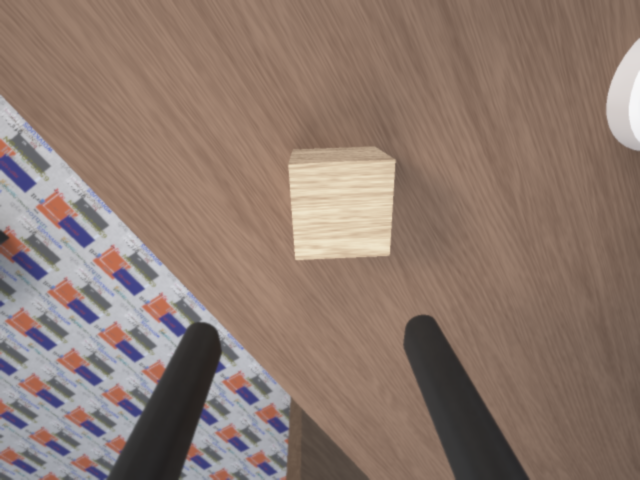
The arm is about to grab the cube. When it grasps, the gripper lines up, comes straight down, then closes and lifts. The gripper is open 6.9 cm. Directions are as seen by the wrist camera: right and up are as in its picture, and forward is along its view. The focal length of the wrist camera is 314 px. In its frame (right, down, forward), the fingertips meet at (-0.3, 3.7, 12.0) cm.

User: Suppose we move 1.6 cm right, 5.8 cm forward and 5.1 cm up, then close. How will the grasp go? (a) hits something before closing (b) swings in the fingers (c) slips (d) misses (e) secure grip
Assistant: d

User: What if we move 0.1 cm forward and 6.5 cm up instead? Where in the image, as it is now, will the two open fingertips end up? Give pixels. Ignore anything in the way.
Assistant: (222, 167) and (402, 164)
